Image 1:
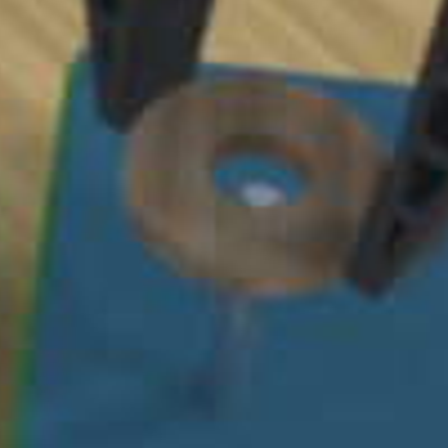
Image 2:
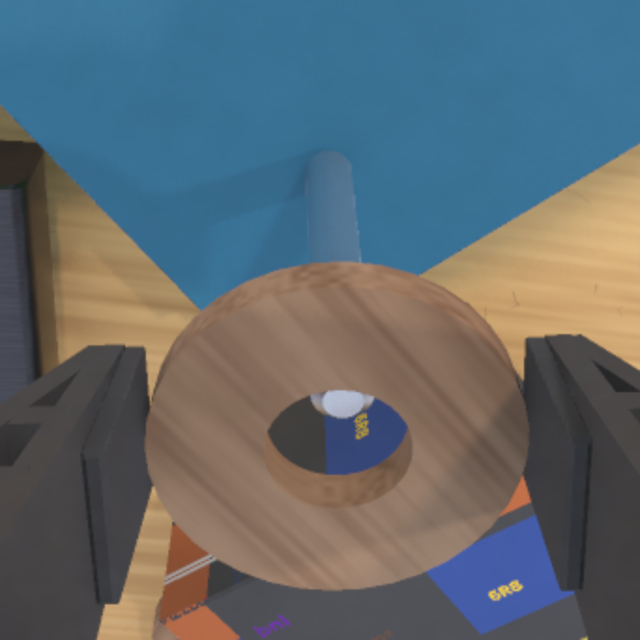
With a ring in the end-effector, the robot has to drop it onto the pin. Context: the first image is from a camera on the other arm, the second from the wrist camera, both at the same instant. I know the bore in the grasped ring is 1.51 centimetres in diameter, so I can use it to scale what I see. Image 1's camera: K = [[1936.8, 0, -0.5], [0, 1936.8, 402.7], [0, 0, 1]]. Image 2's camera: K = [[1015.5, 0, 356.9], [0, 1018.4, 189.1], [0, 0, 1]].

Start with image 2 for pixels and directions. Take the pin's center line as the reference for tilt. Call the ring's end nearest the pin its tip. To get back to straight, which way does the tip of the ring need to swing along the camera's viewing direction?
Toward the camera

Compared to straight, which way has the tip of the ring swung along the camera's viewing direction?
Away from the camera

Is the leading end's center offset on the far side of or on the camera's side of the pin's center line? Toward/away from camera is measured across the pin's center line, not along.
Far side

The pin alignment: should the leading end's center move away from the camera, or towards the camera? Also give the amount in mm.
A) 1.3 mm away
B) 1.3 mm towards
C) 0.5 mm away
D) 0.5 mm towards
B
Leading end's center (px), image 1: (253, 193)
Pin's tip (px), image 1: (261, 196)
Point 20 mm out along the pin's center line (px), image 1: (281, 103)
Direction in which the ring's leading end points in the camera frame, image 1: [-0.05, 0.59, 0.80]
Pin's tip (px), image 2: (343, 401)
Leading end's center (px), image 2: (337, 419)
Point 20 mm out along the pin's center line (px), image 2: (353, 554)
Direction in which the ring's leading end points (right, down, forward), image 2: [-0.04, -0.44, 0.90]
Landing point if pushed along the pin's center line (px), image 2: (337, 411)
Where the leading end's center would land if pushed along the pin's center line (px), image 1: (252, 199)

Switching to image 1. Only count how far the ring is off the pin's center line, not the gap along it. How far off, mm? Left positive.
1.2 mm

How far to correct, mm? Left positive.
-1.2 mm

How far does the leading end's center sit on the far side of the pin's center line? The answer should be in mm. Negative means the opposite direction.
-0.8

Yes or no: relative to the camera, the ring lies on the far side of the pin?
No
